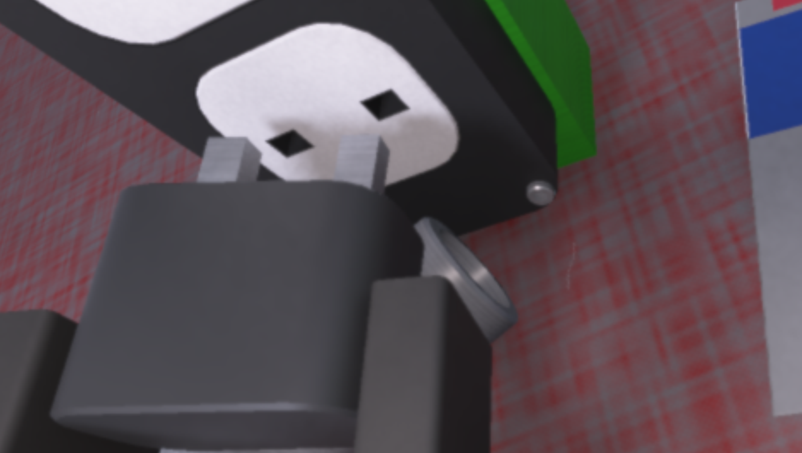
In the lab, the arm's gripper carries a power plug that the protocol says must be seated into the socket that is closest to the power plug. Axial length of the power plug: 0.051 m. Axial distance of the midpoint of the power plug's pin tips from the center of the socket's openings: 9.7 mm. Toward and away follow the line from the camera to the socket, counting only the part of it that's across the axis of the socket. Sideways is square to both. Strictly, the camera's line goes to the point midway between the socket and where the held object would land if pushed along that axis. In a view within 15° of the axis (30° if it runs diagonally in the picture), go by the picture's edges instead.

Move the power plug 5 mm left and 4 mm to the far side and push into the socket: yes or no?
No. That move goes the wrong way. Tilt the power plug's rear end 6° to the near side, pivoting on its leading end. Roll it 18° counterclockwise, as seen from its rear end. Move the power plug 5 mm right and 4 mm to the far side. Then slide it straight in.
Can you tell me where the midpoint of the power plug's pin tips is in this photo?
(301, 142)
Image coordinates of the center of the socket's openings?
(336, 125)
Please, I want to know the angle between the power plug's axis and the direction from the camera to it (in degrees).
54
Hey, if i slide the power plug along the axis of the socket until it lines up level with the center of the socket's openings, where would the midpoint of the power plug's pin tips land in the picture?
(309, 100)
